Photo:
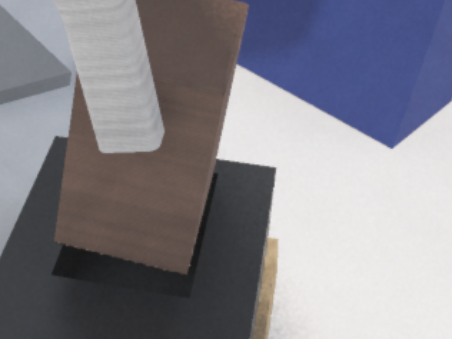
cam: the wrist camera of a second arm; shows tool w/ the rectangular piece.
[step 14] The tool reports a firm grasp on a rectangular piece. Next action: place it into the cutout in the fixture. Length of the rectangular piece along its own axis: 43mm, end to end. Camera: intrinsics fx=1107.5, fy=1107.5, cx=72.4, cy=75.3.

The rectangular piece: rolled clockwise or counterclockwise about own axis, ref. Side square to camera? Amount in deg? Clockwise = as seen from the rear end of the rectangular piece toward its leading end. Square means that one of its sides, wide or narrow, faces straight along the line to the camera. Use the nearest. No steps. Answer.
5.4 deg clockwise
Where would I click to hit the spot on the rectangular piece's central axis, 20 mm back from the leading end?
(152, 126)
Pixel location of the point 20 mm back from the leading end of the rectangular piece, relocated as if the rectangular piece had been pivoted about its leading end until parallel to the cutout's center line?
(142, 128)
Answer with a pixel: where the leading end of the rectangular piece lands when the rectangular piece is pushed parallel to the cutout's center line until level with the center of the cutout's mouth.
(138, 221)
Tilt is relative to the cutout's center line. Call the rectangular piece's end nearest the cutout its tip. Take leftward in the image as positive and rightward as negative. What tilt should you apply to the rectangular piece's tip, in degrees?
-6.5°
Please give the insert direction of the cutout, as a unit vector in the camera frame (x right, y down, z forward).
[0.00, 0.85, 0.53]
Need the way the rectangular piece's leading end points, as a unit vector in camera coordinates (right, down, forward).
[-0.11, 0.87, 0.48]
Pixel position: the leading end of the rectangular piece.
(139, 204)
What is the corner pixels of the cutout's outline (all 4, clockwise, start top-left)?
(97, 155), (218, 173), (189, 298), (50, 275)
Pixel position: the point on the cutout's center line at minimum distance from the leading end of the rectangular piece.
(140, 204)
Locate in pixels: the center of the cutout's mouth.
(139, 221)
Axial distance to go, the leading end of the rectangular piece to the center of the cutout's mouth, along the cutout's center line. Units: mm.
5 mm
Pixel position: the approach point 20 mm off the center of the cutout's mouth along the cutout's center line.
(142, 147)
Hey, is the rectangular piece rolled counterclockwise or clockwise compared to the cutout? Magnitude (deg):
0.3 deg clockwise
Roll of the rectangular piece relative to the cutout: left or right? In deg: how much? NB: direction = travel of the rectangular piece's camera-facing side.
0.3 deg left
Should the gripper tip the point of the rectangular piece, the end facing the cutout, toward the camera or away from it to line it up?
Away from it
